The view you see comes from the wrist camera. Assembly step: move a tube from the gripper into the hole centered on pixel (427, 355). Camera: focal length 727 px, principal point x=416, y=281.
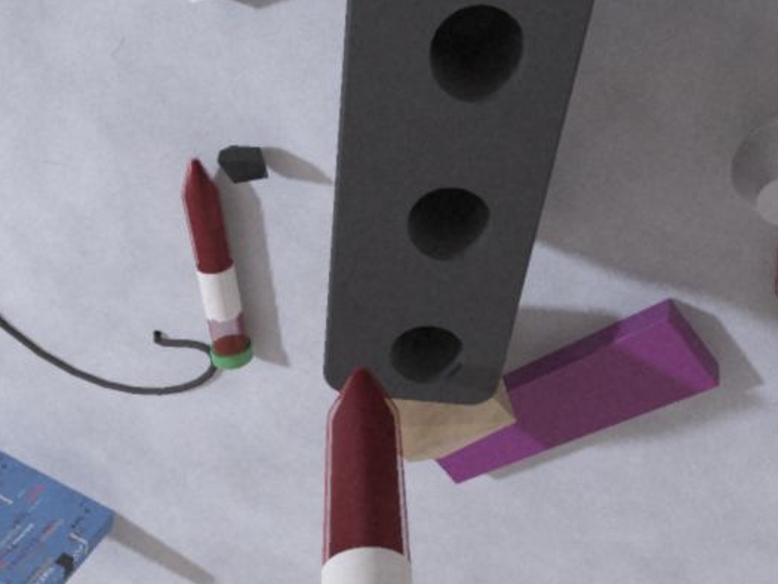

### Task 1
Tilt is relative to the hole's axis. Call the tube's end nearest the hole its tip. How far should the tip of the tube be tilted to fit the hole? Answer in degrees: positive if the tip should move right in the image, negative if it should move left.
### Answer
+4°

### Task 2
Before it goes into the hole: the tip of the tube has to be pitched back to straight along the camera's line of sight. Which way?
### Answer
Away from the lens

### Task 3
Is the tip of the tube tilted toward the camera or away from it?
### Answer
toward

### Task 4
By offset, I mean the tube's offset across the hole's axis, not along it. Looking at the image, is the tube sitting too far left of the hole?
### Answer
Yes

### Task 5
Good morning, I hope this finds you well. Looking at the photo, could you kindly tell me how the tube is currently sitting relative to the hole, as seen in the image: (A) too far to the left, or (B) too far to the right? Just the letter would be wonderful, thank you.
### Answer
A

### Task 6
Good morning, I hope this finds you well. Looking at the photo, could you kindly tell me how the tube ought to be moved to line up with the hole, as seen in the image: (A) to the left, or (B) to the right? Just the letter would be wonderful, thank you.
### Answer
B

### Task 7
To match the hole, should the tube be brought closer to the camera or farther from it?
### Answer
Closer
